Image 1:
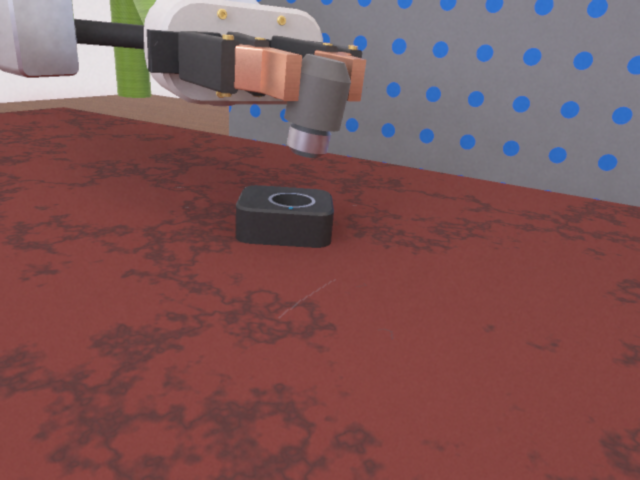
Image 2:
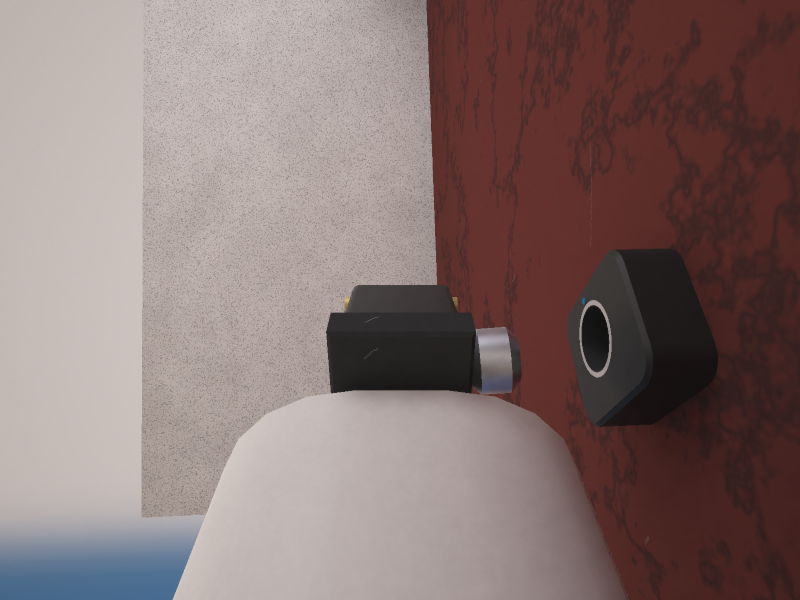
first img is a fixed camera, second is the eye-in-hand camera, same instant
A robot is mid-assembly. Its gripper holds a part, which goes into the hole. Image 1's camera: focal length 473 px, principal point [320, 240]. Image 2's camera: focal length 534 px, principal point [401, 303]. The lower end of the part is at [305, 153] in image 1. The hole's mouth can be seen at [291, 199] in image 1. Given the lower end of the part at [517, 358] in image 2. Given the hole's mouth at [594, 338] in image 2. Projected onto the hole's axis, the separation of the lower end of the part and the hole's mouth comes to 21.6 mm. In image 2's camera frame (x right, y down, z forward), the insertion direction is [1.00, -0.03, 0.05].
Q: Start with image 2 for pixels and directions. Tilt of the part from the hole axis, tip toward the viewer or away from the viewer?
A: Toward
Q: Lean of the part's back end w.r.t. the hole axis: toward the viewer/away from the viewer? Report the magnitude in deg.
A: Away, 8 deg
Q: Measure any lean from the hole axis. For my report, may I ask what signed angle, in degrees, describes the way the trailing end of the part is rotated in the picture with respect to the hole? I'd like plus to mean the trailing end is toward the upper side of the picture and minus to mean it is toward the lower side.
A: -2°
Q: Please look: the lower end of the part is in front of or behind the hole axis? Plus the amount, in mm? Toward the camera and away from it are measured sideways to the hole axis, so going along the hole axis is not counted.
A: Behind, 3.2 mm
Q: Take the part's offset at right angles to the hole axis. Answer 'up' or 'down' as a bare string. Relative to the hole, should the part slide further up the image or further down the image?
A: up
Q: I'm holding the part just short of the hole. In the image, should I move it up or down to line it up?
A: up
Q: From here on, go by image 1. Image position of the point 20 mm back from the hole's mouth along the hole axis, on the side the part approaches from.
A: [294, 157]
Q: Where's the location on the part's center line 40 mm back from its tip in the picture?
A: [325, 62]
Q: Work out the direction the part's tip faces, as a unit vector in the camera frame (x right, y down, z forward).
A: [-0.22, 0.89, 0.39]
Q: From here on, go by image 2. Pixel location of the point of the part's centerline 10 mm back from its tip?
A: [482, 361]
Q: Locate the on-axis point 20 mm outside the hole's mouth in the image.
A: [525, 340]
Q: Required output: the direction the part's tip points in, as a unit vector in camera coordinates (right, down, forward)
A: [0.99, -0.08, -0.08]
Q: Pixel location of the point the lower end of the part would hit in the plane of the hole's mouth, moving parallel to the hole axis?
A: [591, 356]
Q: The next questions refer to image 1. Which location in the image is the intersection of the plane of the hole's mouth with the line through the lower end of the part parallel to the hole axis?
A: [302, 198]
